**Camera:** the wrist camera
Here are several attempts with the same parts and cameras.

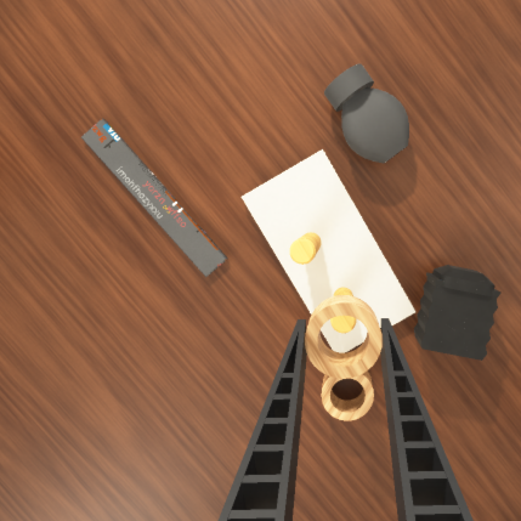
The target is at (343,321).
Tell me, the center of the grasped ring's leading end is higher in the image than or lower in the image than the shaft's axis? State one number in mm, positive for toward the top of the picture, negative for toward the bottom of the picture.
0.0
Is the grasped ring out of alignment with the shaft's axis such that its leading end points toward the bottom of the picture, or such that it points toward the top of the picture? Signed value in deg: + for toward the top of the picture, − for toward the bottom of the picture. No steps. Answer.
0.0
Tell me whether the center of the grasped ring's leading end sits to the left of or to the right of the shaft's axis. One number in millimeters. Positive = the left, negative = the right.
0.0
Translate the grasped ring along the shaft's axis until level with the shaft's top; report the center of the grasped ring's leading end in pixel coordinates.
(343,321)

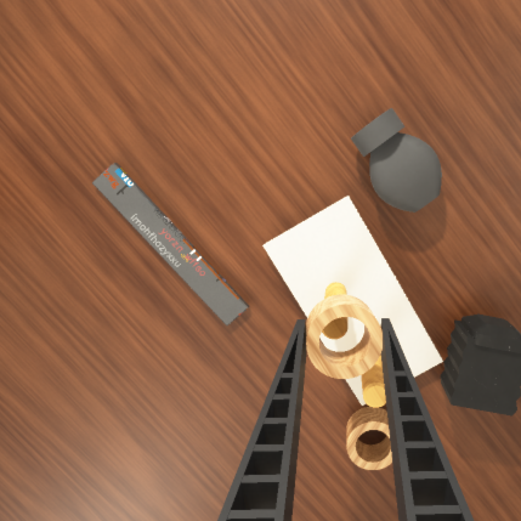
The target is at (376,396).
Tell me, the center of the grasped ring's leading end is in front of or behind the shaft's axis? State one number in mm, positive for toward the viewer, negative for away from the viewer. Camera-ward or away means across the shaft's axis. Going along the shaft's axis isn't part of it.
31.1
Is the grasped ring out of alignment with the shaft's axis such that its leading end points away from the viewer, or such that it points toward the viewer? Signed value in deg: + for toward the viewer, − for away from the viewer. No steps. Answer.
-1.3
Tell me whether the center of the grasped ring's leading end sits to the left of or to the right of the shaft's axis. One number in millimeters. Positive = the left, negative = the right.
12.0
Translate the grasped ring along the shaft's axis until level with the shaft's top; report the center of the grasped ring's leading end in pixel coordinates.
(340,327)
